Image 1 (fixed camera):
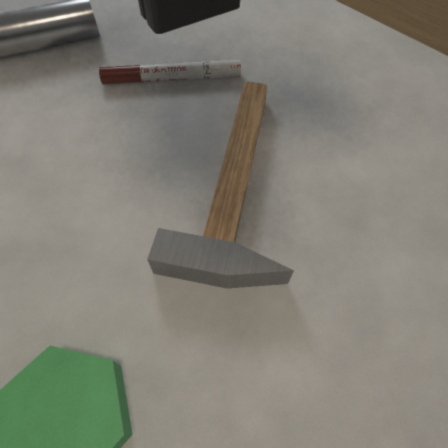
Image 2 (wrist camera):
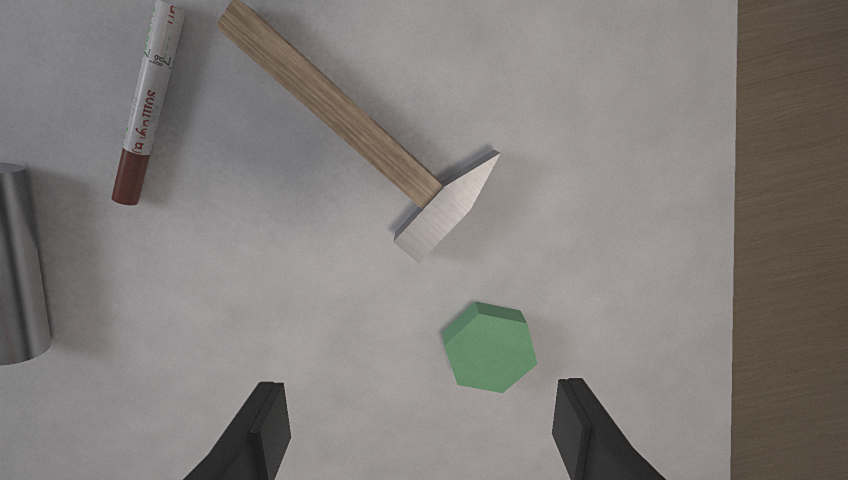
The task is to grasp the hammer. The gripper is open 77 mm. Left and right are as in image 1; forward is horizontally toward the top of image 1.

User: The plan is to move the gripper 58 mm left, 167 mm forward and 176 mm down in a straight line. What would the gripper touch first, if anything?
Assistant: Nothing
